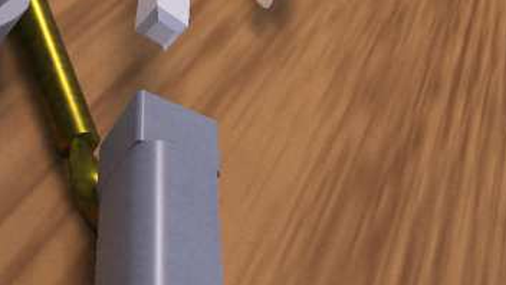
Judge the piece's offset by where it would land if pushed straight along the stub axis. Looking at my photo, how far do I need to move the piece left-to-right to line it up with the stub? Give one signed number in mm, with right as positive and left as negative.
-1.0 mm
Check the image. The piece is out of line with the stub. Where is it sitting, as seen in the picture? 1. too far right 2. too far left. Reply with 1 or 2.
1
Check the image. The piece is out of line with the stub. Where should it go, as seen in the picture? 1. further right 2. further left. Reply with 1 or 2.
2
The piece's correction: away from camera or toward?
Toward the camera.
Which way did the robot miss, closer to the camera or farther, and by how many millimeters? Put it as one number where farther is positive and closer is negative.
+3.6 mm
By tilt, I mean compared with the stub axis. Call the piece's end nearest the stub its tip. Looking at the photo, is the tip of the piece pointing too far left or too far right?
It's pointing too far left.
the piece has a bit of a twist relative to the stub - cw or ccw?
ccw
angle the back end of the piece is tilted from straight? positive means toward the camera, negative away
-2°
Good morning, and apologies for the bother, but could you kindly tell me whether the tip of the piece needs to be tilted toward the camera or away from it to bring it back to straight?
Away
